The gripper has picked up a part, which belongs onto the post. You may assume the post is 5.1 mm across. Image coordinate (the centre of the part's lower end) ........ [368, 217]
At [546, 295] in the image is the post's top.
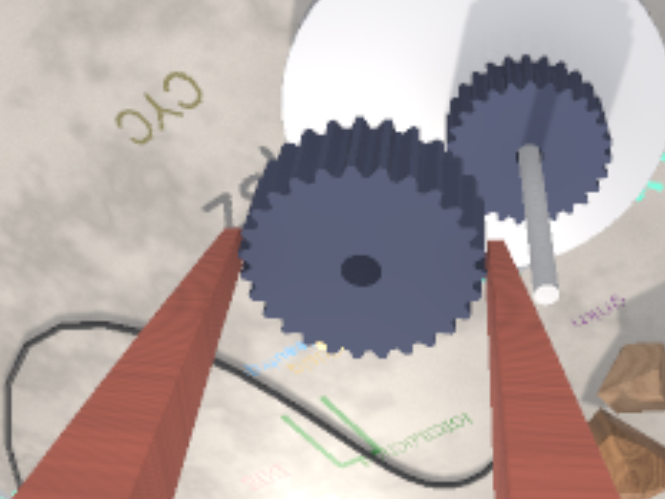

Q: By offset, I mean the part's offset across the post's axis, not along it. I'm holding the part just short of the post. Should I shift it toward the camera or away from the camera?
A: I should shift it away from the camera.

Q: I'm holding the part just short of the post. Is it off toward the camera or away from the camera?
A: It's off toward the camera.

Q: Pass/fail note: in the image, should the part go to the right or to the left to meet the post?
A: To the right

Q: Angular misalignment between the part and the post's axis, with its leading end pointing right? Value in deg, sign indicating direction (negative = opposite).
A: 1
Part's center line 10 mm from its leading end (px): [363, 253]
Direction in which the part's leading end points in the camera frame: [0.06, -0.63, 0.77]
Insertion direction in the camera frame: [0.05, -0.62, 0.78]
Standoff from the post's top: 6.4 mm
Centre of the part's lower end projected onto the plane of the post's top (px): [371, 196]
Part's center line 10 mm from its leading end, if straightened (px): [364, 253]
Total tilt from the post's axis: 1°
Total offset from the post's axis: 39.9 mm
